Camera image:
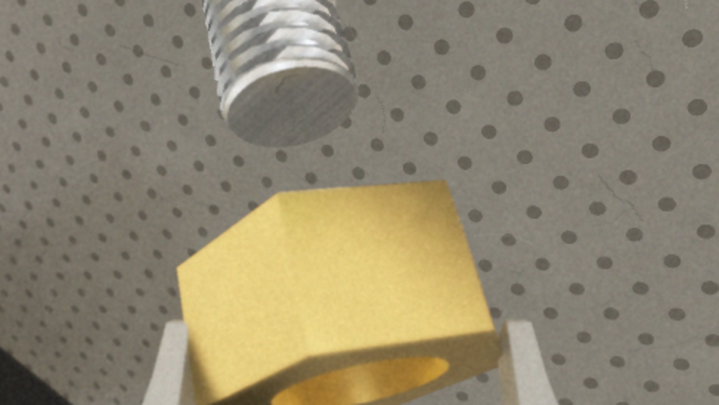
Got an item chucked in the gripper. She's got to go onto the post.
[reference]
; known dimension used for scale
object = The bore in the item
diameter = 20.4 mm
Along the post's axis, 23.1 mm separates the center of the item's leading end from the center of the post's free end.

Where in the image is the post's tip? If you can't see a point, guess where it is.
(292, 109)

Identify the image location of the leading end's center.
(328, 250)

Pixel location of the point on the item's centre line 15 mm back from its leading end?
(356, 369)

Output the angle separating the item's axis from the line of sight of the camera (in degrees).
67.7°

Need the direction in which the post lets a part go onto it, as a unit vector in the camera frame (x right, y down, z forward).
[-0.19, -0.87, 0.45]

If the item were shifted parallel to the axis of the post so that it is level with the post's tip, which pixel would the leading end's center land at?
(293, 99)

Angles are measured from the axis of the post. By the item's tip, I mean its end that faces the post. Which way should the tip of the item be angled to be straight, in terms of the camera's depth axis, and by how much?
Away from the camera, 2.2°

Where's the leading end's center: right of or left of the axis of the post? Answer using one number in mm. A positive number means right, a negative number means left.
0.6

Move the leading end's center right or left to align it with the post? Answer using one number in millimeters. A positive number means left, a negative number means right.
0.6

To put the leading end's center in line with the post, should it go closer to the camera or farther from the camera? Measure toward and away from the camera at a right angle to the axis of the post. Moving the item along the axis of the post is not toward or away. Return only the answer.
farther

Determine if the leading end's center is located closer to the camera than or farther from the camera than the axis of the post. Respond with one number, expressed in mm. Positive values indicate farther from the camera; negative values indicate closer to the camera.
-2.2

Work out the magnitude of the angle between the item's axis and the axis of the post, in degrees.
2.2°
